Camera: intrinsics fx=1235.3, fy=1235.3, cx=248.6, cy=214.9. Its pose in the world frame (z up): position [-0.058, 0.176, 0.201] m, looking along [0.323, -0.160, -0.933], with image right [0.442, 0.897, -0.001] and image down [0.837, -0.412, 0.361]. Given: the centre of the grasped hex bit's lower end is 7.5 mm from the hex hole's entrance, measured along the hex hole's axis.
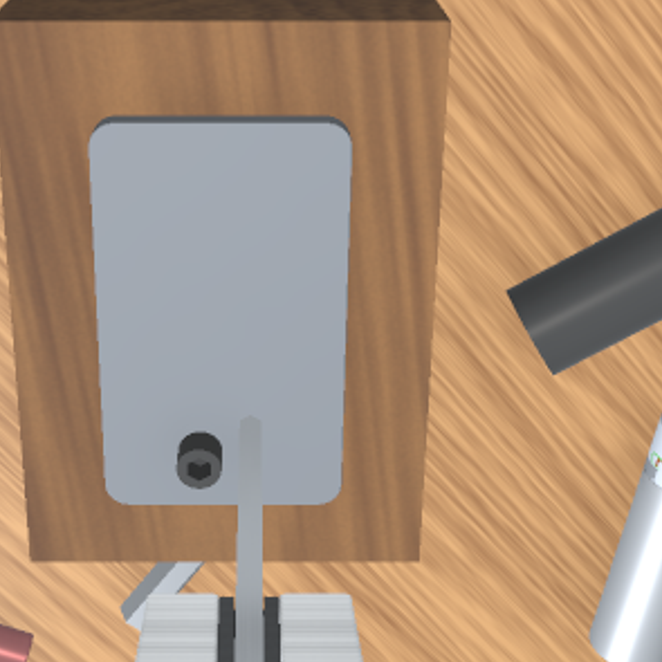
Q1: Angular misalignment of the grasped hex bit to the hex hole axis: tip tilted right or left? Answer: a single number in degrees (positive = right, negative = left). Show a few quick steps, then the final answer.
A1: Tip at (250, 425)
30 mm back along its center line: (249, 553)
If it were straight, that would be at (250, 553)
The difference has a component of 0.7 px left
At about 8.26 px/mm, that's 0.7 / 8.26 = 0.1 mm
Its tail end leans asin(0.1 / 30) = 0° that way
=> 0
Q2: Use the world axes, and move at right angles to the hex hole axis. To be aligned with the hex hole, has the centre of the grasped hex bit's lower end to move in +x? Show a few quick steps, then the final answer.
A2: Move right ≈ -7.4 mm, along [0.48, 0.88, 0.00]
Move away from the camera ≈ 12.5 mm, along [0.88, -0.48, 0.00]
x: -7.4 × 0.48 + 12.5 × 0.88 = 7.4 mm
=> yes
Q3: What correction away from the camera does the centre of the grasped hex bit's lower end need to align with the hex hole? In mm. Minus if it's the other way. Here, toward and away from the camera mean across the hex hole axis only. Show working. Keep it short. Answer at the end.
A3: Tip at (250, 425), hex hole at (199, 469)
Gap along the axis ≈ 7.5 mm
Pushed straight in, it lands at (250, 399)
Its miss has a component of 72.1 px towards the camera
Scale that way ≈ 5.75 px/mm
Offset = 72.1 / 5.75 = 12.5 mm
=> 12.5
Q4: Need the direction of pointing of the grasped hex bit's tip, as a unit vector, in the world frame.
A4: [0.00, 0.00, -1.00]
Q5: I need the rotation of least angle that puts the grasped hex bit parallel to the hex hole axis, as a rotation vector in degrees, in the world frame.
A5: [0, 0, 0]
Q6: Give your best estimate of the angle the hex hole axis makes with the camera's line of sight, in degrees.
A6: 33 degrees
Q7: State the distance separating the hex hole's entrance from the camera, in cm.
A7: 19.3 cm
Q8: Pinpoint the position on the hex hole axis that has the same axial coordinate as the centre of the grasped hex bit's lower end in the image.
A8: (197, 497)
